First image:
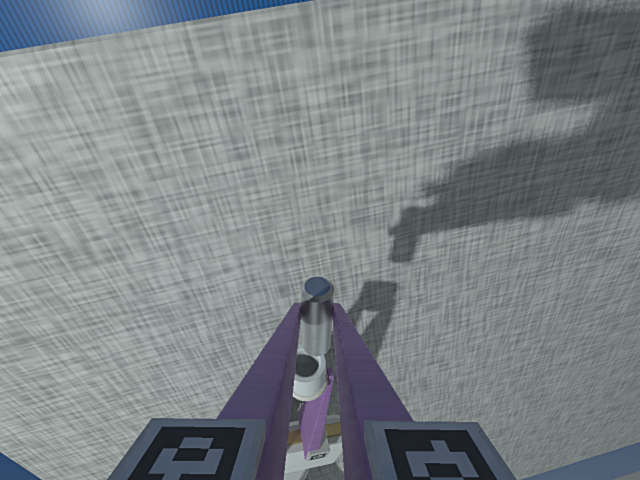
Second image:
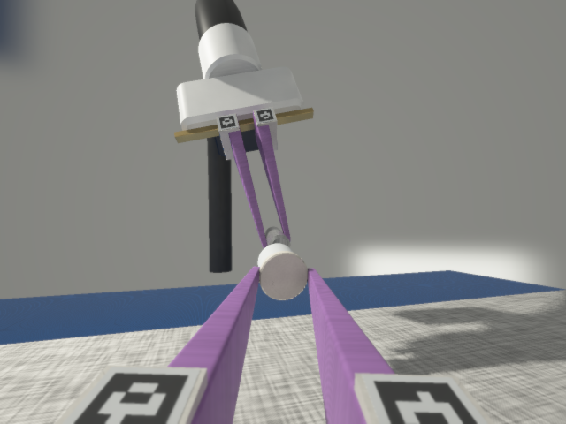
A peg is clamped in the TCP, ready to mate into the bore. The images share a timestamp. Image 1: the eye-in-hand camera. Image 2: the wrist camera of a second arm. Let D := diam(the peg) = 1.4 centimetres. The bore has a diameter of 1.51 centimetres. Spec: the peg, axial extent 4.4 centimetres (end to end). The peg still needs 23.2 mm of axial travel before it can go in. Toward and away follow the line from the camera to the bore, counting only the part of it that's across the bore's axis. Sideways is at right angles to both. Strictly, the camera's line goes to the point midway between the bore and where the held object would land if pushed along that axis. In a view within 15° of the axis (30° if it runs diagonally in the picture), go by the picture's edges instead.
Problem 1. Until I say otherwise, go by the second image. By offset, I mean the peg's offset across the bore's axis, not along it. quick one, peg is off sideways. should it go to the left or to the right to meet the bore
to the left
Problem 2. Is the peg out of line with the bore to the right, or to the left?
right
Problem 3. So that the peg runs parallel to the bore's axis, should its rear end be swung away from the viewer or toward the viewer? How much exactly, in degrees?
toward, 5°
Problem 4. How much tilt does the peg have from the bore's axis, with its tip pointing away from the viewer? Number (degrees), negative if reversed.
-5
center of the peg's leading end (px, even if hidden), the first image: [316, 345]
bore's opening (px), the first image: [305, 362]
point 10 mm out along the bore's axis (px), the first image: [304, 354]
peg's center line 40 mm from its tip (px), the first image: [317, 292]
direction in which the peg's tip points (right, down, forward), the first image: [-0.02, 0.75, 0.66]
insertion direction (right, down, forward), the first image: [0.01, 0.70, 0.72]
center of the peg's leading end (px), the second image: [280, 245]
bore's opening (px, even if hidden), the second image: [276, 261]
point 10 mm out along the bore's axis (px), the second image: [274, 256]
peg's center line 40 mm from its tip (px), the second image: [273, 235]
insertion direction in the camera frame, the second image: [0.18, 0.15, -0.97]
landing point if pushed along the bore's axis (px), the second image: [286, 256]
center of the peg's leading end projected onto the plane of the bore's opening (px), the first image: [316, 365]
